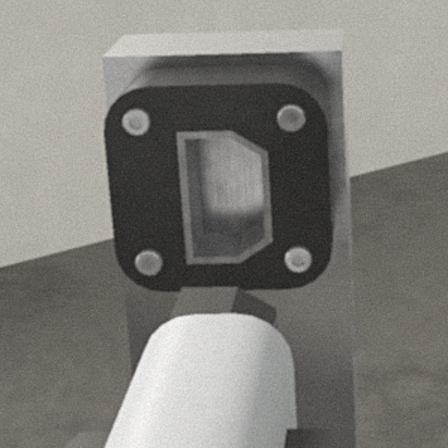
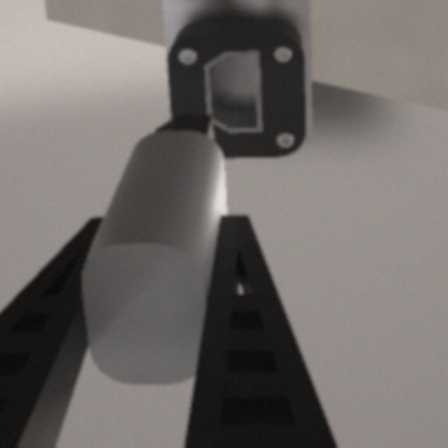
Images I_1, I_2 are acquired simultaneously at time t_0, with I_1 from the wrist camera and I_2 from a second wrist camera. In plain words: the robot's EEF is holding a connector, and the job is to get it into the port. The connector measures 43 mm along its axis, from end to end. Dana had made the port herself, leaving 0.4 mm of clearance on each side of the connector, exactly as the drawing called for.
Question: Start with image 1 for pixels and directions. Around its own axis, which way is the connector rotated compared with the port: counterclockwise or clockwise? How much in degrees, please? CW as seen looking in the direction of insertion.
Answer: 0°
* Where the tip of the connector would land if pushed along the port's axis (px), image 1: x=267, y=222
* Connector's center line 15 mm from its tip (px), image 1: x=216, y=428
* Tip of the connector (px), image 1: x=233, y=359
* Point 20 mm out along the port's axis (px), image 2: x=228, y=126
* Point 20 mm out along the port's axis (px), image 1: x=207, y=249
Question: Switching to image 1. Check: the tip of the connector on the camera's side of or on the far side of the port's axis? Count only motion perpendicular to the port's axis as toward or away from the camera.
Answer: Far side
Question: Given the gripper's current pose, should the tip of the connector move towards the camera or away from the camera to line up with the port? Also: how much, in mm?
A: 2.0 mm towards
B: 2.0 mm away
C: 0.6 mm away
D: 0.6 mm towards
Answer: A
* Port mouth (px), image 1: x=225, y=198
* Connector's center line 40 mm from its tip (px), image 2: x=150, y=300
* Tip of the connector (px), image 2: x=186, y=159
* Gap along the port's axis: 43.4 mm
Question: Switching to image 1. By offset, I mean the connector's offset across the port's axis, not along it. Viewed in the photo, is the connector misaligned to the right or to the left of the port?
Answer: Right
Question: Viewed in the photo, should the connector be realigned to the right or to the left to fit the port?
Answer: Left
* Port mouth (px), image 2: x=233, y=92
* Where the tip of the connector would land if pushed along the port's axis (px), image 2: x=207, y=77
